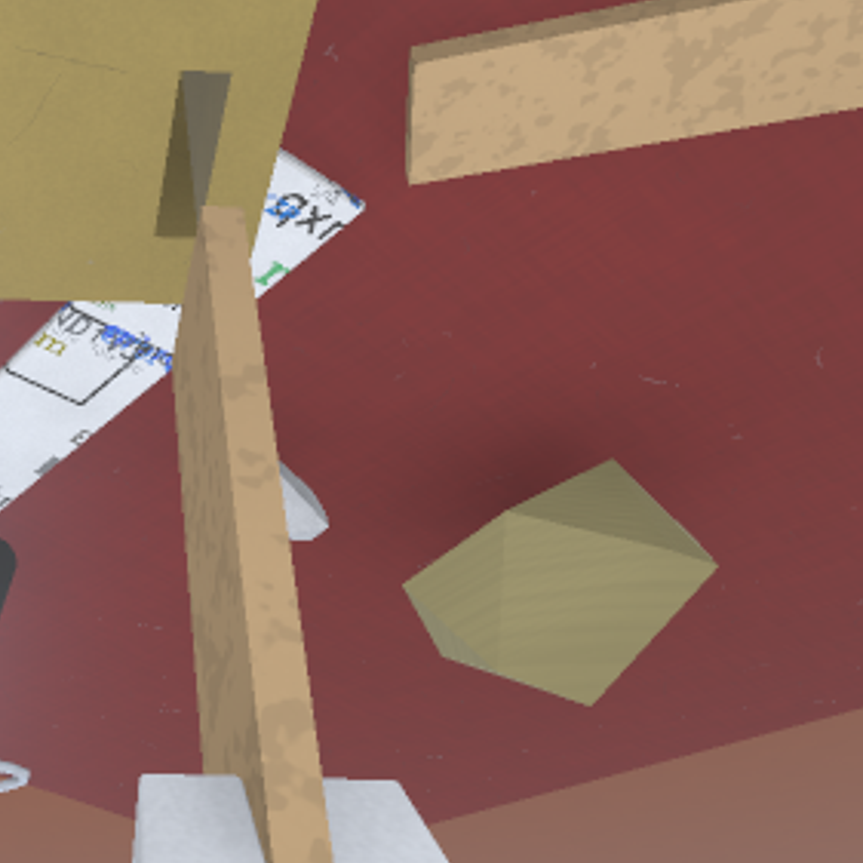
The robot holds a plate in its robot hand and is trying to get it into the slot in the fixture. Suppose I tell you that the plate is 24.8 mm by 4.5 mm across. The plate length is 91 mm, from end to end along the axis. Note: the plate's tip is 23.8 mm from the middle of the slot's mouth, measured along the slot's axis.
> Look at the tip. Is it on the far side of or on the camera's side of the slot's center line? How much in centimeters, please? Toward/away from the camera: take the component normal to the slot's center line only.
Camera's side, 0.07 cm
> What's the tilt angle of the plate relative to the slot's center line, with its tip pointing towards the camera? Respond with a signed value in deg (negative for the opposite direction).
0
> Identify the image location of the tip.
[204, 287]
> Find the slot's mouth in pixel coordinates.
[190, 160]
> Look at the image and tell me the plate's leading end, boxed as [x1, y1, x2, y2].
[171, 204, 242, 358]
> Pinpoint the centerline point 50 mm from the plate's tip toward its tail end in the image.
[244, 672]
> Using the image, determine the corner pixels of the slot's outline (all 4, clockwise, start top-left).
[180, 70], [232, 72], [198, 238], [153, 237]
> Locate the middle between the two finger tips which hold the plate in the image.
[259, 857]
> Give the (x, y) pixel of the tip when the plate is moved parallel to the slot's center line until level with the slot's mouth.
[190, 155]
